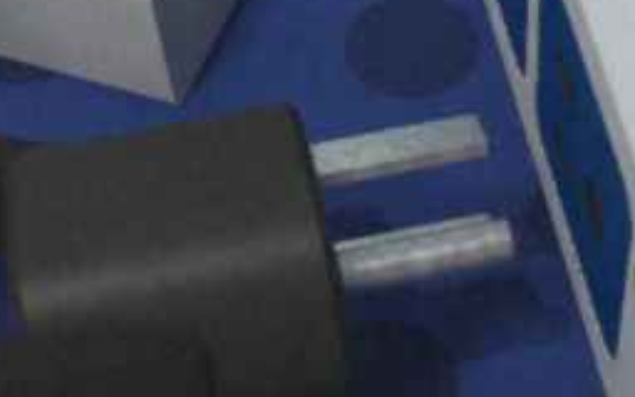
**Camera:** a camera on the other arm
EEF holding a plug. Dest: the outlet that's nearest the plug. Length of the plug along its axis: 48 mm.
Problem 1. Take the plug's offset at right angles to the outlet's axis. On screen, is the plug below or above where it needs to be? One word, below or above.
below

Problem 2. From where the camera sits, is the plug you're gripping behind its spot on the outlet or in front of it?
Behind

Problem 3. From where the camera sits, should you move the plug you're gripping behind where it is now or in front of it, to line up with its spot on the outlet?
In front
